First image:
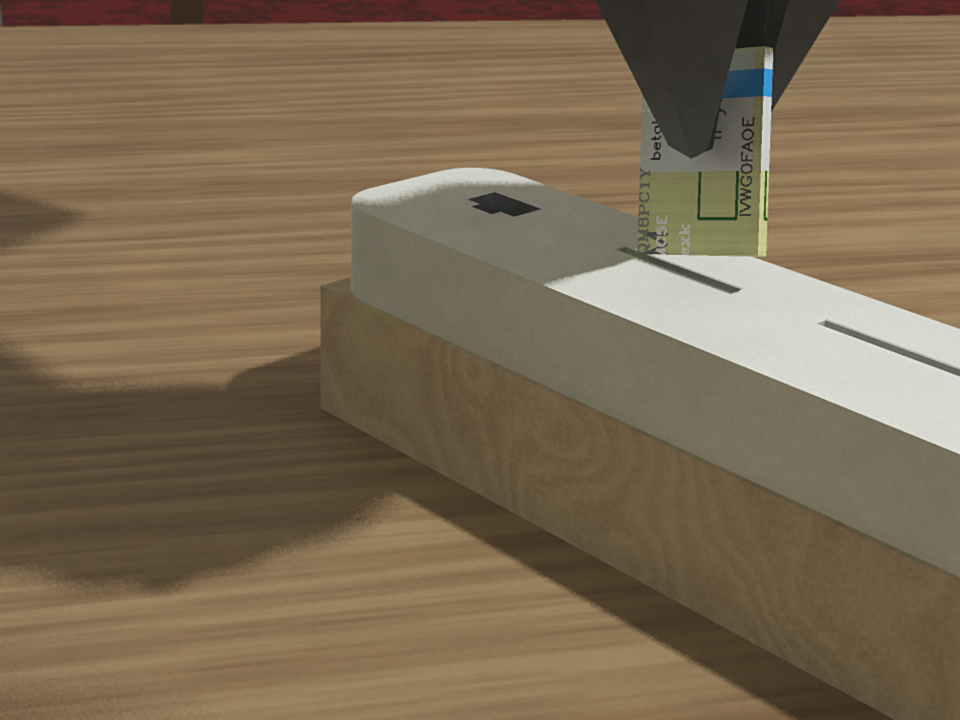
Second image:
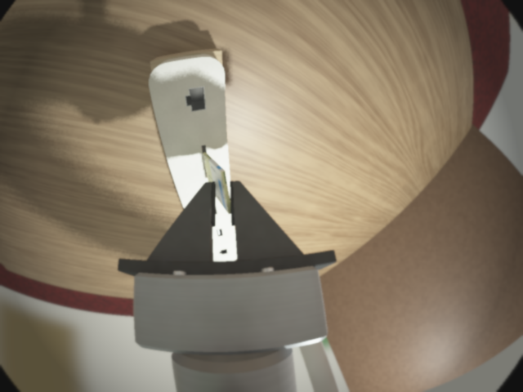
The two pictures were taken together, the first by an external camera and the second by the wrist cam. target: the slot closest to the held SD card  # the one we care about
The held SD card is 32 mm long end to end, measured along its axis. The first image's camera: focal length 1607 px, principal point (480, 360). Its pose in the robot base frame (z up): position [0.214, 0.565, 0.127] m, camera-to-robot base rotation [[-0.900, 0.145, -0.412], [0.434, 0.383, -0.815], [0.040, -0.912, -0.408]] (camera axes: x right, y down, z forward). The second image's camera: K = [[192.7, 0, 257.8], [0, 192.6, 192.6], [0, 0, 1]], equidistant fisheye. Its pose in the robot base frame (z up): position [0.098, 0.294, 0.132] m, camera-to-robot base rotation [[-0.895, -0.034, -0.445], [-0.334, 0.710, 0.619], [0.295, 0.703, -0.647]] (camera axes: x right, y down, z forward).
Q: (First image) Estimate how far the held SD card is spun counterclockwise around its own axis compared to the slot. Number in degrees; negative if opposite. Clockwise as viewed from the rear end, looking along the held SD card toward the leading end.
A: 0

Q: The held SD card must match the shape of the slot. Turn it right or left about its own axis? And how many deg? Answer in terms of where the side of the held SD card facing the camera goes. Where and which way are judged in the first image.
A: 0°

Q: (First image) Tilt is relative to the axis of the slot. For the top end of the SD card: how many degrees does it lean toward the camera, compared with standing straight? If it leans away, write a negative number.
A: -20°

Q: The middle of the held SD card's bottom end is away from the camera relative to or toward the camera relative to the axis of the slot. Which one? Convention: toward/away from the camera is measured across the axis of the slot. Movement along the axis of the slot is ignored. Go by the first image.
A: Toward

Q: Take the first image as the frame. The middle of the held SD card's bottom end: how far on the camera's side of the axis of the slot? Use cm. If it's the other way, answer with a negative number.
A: 0.25

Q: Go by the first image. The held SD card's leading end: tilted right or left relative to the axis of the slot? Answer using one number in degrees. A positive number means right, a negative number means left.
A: 4

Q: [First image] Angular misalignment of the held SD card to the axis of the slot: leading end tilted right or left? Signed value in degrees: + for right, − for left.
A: 4

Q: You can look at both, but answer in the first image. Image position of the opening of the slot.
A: (677, 268)

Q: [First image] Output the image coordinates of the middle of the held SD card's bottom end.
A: (699, 255)

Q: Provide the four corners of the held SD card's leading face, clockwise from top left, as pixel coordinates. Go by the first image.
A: (637, 254), (645, 254), (766, 257), (757, 256)

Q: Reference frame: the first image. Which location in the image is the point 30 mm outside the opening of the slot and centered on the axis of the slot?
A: (695, 85)

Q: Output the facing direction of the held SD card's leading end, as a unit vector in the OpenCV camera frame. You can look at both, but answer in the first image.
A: [-0.02, 1.00, 0.07]

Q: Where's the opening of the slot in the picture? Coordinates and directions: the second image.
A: (206, 162)

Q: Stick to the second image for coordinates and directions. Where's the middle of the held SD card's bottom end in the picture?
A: (207, 170)

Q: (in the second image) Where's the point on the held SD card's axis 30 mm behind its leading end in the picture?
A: (225, 192)

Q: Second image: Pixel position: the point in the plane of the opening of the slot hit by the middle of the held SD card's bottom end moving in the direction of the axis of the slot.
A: (207, 167)

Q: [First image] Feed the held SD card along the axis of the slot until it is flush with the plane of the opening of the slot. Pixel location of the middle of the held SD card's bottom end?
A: (697, 275)

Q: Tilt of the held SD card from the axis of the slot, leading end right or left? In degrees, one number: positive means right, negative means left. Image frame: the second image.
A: -13

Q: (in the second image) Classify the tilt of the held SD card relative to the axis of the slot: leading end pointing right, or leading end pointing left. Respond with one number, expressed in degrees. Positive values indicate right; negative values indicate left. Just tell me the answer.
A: -13
